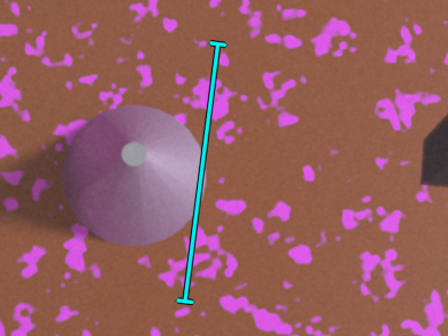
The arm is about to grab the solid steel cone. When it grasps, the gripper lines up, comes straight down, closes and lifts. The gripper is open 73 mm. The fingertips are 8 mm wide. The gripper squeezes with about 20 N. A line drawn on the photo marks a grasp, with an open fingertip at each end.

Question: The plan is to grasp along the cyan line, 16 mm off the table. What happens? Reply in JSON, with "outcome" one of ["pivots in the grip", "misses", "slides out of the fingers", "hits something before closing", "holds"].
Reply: {"outcome": "misses"}
